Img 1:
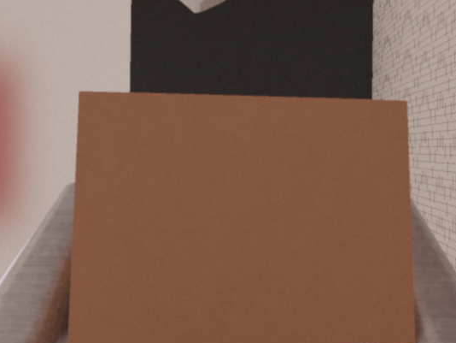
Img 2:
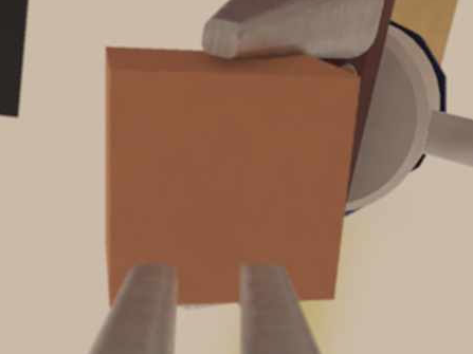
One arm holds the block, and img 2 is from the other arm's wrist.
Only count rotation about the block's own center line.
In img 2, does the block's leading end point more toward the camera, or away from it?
toward

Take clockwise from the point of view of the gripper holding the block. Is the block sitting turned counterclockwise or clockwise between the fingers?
clockwise

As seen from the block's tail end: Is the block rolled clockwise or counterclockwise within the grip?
clockwise

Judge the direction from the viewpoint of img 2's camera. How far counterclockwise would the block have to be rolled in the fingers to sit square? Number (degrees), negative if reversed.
-7
